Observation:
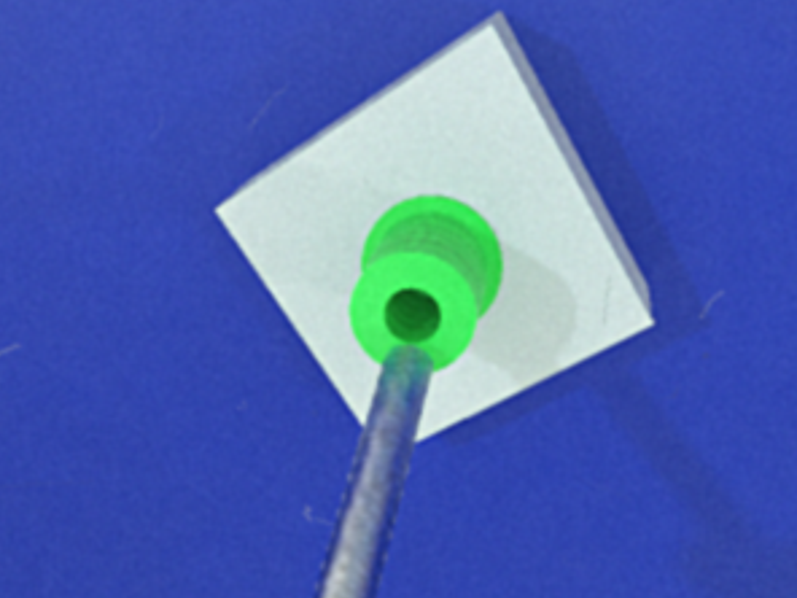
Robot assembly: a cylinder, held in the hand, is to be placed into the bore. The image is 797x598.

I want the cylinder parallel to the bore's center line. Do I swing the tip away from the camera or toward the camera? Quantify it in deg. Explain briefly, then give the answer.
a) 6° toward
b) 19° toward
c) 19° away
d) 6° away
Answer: If it were straight, the cylinder would be seen about 25° from end-on
It's seen about 44° from end-on
Its tail end leans 44 - 25 = 19° away from the camera, so its tip points toward the camera
=> c
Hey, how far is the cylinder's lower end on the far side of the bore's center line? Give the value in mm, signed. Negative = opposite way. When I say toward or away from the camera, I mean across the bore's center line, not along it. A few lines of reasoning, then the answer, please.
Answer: Tip at [408, 363], bore at [412, 315]
Gap along the axis ≈ 2.2 mm
Pushed straight in, it lands at [411, 357]
Its miss has a component of 39.2 px away from the camera
Scale that way ≈ 7.11 px/mm
Offset = 39.2 / 7.11 = 5.5 mm
=> 5.5
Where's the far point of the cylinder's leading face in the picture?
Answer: [401, 380]
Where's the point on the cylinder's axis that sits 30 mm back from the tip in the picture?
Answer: [359, 542]
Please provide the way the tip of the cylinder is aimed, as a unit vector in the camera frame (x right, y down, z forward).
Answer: [0.21, -0.76, 0.62]
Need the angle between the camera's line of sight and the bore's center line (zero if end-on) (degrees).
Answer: 22°
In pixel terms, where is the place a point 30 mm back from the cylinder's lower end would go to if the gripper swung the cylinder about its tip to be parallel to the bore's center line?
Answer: [367, 475]
